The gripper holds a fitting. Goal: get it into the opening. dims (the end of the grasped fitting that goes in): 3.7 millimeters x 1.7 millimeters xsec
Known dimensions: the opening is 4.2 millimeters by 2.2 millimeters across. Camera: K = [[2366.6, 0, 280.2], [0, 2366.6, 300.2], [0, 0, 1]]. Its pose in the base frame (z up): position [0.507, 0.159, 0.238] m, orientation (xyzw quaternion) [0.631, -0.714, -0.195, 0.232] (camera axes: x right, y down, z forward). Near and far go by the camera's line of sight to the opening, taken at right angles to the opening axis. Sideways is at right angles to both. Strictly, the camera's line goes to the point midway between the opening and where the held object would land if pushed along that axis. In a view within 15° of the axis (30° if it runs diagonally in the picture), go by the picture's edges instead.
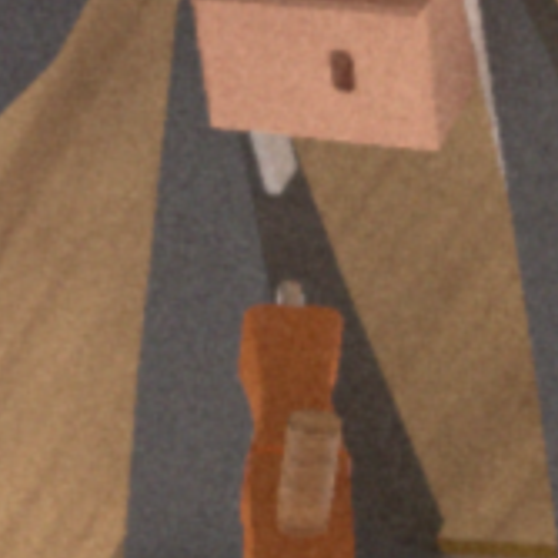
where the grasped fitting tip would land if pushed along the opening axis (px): (418, 82)
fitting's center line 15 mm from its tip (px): (293, 438)
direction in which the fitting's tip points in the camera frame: [-0.02, -0.64, 0.77]
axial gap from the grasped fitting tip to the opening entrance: 31.1 mm
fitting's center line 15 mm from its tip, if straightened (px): (212, 426)
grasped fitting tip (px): (288, 299)

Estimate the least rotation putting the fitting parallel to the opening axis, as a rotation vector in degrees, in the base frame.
[-22, 3, -2]

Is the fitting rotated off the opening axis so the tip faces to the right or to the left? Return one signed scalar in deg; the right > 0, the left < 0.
-20

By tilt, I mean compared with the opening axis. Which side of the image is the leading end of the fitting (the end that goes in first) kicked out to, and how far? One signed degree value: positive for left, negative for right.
20°

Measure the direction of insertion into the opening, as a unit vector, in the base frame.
[0.02, -0.44, -0.90]

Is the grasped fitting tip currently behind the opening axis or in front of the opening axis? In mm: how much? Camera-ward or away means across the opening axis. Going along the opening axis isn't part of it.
in front, 3.2 mm

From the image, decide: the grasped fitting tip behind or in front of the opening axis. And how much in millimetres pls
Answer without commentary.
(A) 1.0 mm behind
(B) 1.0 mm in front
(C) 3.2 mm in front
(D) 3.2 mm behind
C

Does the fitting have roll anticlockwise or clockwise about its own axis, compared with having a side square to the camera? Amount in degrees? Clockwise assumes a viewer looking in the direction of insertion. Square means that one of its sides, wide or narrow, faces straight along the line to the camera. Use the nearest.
clockwise, 6°

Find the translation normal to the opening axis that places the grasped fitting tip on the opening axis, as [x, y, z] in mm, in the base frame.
[0.3, 6.1, -2.9]

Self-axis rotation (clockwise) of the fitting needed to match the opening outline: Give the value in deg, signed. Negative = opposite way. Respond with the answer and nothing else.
-12
